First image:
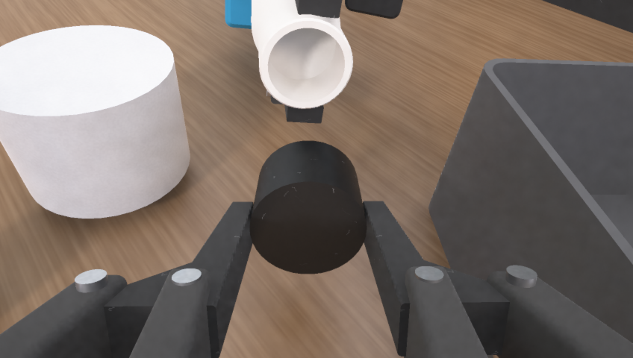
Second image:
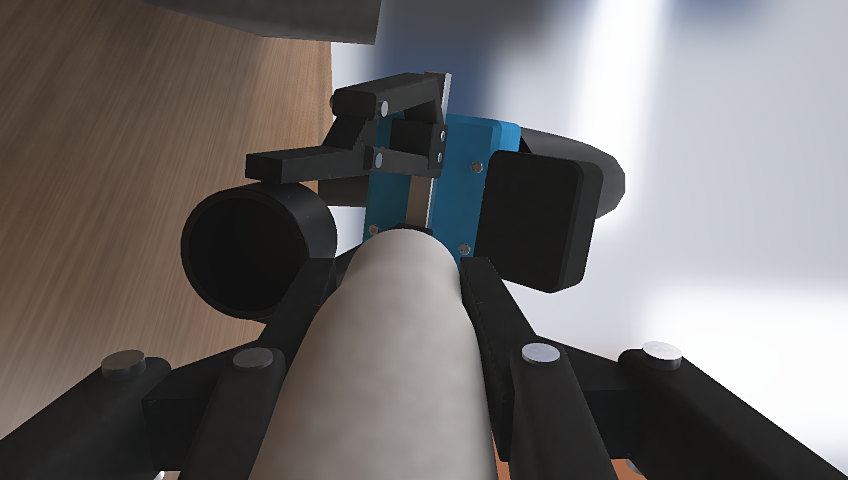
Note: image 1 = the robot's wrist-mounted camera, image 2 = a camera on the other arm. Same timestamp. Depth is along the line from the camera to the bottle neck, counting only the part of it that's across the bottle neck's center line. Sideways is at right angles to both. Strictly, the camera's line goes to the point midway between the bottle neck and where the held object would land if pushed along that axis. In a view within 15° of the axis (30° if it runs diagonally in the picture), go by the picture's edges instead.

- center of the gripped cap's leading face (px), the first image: (308,184)
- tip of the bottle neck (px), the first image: (306,67)
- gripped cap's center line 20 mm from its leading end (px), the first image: (308,226)
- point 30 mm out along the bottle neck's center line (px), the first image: (323,129)
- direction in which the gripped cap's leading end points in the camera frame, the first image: [-0.02, -0.52, 0.86]
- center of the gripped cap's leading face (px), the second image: (243,255)
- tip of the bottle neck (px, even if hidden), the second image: (403,281)
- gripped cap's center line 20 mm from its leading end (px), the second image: (279,237)
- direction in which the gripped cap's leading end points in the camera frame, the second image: [-0.12, 0.20, -0.97]
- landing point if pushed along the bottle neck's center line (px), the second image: (238,261)
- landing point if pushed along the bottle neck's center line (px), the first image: (306,177)
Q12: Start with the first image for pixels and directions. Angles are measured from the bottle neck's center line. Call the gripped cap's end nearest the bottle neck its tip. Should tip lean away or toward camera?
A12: toward
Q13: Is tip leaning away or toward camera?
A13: away
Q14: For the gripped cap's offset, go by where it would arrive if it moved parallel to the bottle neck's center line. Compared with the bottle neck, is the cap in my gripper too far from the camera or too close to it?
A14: It's too far from the camera.
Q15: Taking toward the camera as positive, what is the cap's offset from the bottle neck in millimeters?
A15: -34 mm
